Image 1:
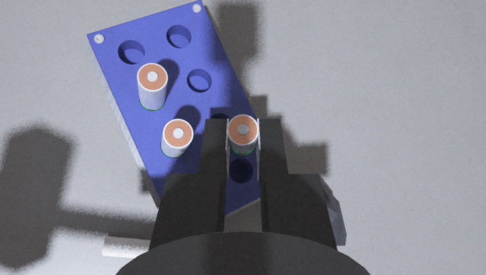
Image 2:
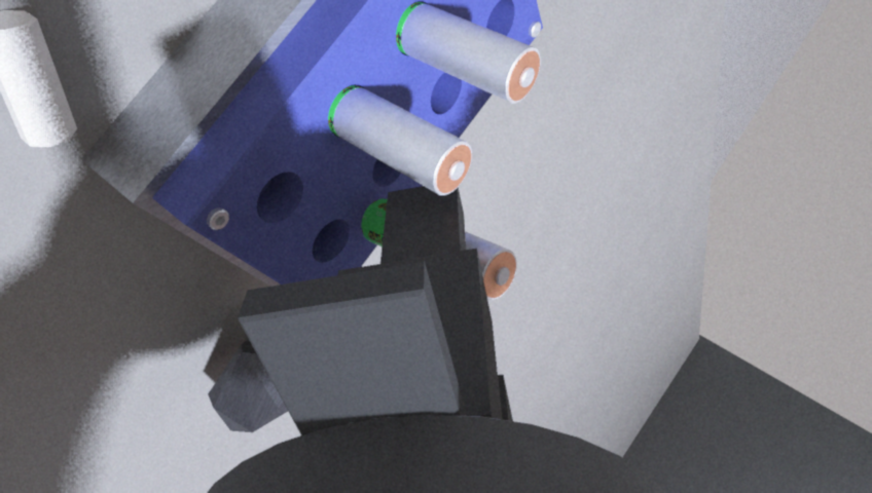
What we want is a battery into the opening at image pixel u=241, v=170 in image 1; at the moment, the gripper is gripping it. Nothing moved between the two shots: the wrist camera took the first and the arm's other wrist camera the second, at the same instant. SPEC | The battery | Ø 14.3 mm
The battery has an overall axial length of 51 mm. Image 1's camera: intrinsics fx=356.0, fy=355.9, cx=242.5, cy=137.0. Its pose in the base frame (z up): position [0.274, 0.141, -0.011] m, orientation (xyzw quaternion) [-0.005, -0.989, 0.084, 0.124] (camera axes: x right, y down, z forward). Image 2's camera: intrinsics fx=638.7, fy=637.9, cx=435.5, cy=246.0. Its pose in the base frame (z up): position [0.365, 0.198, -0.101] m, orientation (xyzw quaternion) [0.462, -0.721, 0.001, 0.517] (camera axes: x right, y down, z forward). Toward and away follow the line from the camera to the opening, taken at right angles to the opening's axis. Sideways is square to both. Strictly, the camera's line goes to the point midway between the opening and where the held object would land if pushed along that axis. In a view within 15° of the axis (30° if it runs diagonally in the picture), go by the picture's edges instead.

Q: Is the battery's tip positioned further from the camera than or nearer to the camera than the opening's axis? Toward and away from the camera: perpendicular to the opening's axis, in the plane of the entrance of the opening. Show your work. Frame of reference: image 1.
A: Image 1: tip at x=242, y=143, opening at x=241, y=170
Image 2: tip at x=378, y=220, opening at x=331, y=241
Let g be the gap along the axis, d the offset away from image 1's camera, and s the offset downward in image 1
s ≈ -14.1 mm
In image 1 it looks 5.9 mm out along the axis: 0.25 g + 0.96 d + 0.13 s = 5.9
In image 2 it looks 8.1 mm out along the axis: 0.81 g + 0.58 d - 0.03 s = 8.1
Solving: g = 4.6 mm, d = 6.9 mm
So: Further
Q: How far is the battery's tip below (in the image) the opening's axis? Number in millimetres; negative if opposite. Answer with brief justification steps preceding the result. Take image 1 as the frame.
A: Tip at x=242, y=143, opening at x=241, y=170
Gap along the axis ≈ 4.6 mm
Pushed straight in, it lands at x=241, y=144
Its miss has a component of 23.8 px toward the top of the picture
Scale that way ≈ 1.69 px/mm
Offset = 23.8 / 1.69 = 14.1 mm
So: -14.1
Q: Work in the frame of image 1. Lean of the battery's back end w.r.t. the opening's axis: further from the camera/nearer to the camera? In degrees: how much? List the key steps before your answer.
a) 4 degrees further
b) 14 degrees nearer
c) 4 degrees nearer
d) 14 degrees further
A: Tip at x=242, y=143
50 mm back along its center line: x=242, y=129
If it were straight, that would be at x=269, y=126
The difference has a component of 24.7 px nearer to the camera
At about 2.1 px/mm, that's 24.7 / 2.1 = 11.8 mm
Its back end leans asin(11.8 / 50) = 14° that way, so its tip points further from the camera
So: b
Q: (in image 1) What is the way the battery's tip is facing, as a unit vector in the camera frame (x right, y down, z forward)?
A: [0.00, 0.14, 0.99]
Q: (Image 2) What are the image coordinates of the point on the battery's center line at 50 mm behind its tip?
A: x=500, y=275
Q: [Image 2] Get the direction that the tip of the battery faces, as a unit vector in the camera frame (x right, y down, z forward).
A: [-0.69, -0.31, 0.65]
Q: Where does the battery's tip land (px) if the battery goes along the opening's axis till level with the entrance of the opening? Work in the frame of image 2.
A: x=368, y=213
